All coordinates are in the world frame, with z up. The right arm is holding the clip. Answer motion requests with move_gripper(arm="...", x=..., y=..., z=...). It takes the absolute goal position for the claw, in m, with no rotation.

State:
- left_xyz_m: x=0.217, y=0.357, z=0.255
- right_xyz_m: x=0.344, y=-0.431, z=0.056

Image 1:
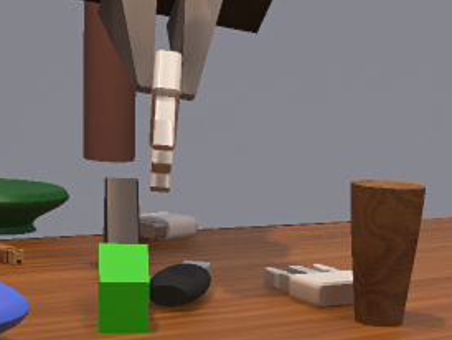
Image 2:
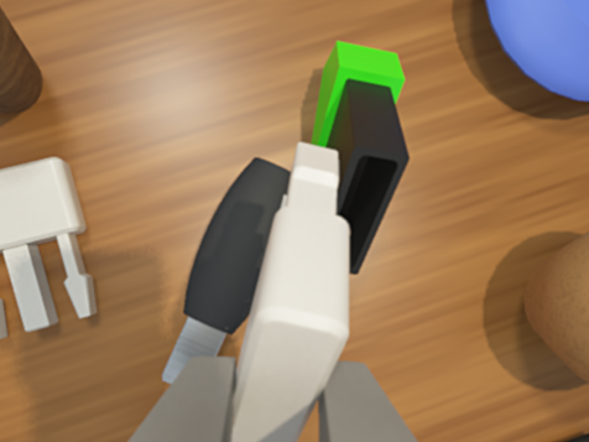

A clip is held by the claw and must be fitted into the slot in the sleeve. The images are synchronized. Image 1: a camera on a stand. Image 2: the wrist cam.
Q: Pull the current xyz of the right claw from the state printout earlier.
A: x=0.344, y=-0.431, z=0.056
